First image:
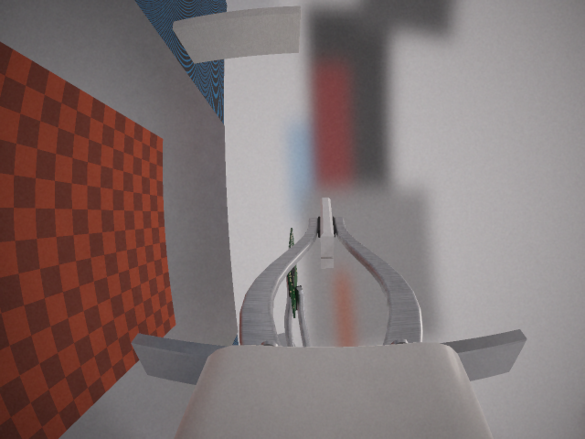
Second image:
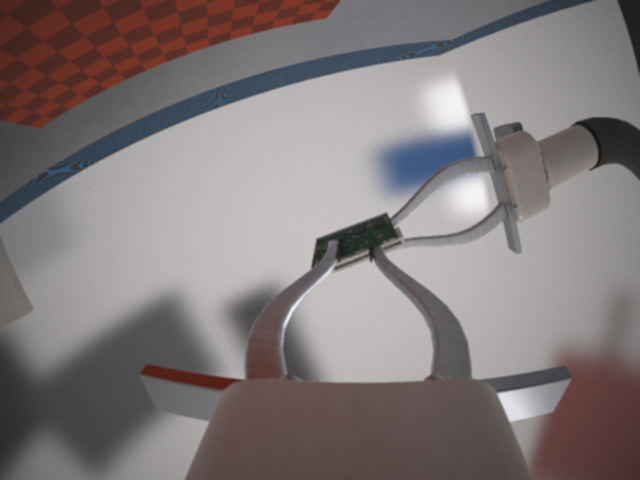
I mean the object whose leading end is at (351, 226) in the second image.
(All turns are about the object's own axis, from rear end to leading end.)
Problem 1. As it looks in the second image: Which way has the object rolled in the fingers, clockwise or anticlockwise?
Anticlockwise
